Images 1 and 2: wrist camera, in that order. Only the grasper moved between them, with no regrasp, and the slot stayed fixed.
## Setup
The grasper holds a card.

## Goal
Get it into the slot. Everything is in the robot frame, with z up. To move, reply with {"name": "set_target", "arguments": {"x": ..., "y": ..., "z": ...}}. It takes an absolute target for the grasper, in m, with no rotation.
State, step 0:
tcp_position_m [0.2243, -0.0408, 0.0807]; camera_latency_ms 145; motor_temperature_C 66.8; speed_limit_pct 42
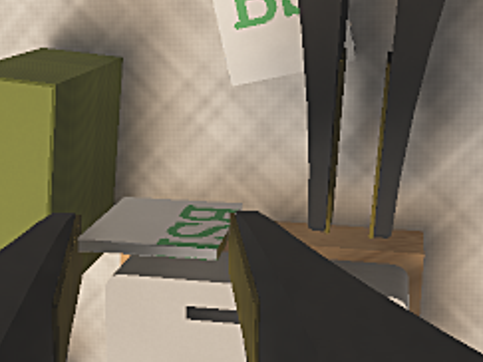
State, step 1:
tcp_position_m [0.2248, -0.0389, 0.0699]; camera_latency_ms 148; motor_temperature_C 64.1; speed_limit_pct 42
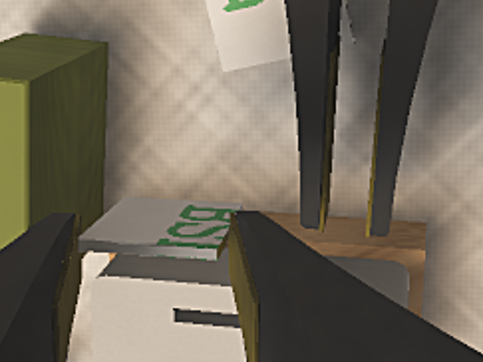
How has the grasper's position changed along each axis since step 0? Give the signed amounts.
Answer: [0.0005, 0.0019, -0.0108]
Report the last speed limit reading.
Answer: 42%
